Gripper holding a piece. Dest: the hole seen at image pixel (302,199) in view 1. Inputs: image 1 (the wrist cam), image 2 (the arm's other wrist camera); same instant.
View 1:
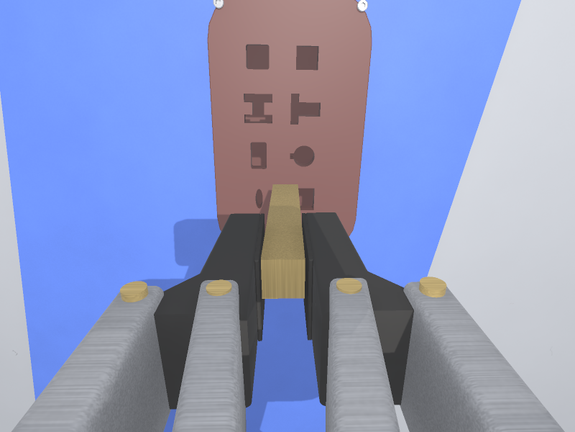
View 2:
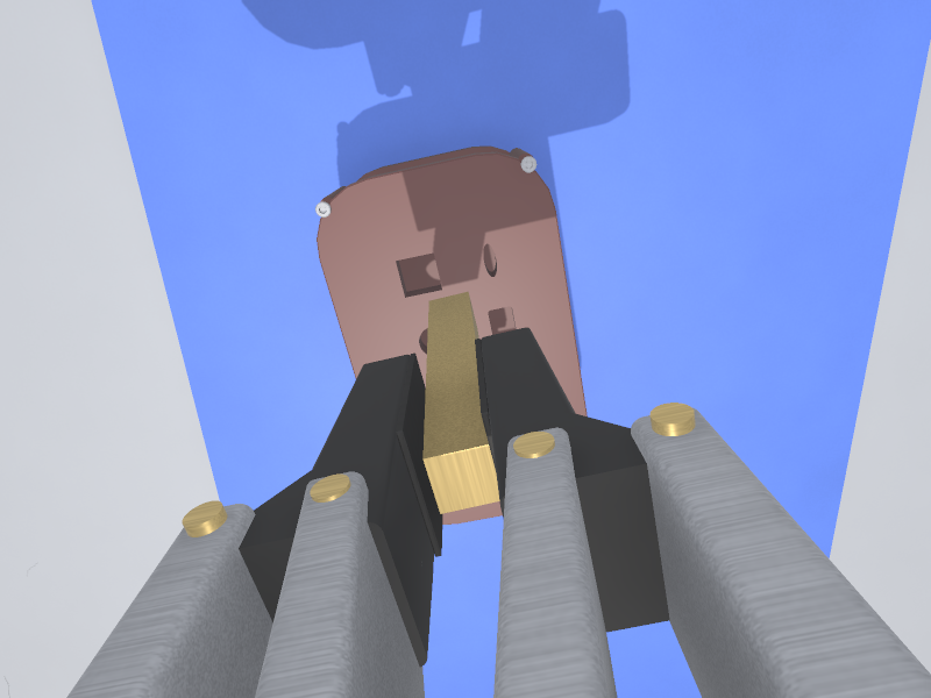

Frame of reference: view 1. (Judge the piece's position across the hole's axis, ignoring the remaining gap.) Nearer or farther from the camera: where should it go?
farther

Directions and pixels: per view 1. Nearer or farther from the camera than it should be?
nearer

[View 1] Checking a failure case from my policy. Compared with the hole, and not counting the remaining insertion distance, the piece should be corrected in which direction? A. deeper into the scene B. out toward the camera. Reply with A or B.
A

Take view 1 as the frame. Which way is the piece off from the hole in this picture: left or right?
left

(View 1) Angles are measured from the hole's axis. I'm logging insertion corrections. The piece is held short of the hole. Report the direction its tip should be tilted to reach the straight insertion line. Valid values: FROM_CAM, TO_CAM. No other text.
TO_CAM

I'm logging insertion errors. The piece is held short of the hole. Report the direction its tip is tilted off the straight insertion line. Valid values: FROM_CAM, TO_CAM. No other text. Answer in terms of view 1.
FROM_CAM
